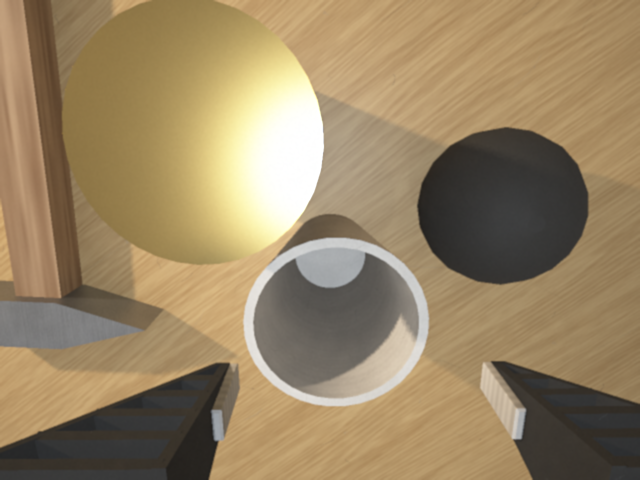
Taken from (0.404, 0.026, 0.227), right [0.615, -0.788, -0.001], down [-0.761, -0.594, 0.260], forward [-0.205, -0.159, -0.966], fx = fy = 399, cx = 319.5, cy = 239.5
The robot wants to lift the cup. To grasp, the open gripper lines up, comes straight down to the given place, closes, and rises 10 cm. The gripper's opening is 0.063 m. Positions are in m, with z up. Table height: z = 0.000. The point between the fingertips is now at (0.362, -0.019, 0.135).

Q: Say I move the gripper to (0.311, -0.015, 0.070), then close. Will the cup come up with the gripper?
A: No.
